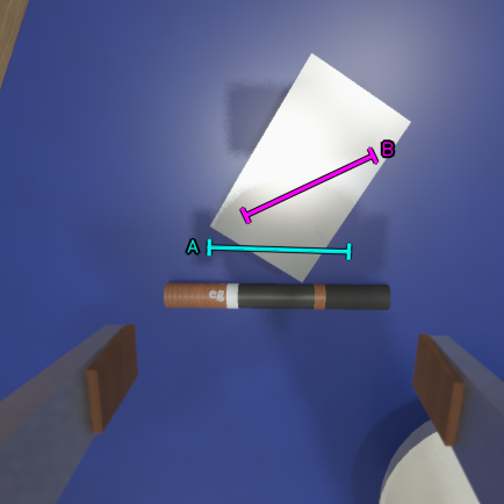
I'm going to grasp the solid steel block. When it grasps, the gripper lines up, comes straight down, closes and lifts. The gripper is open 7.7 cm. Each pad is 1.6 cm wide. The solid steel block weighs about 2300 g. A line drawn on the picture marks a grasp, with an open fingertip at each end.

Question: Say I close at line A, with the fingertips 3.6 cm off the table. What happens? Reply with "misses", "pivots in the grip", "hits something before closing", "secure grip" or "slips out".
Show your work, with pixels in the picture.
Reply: Open fingertips: [209, 247] and [348, 251]
Way in: clear.
The fingers overlap it by 2.2 cm from their tips.
They meet a corner or a slope.
That's too steep for friction to hold.
Answer: slips out
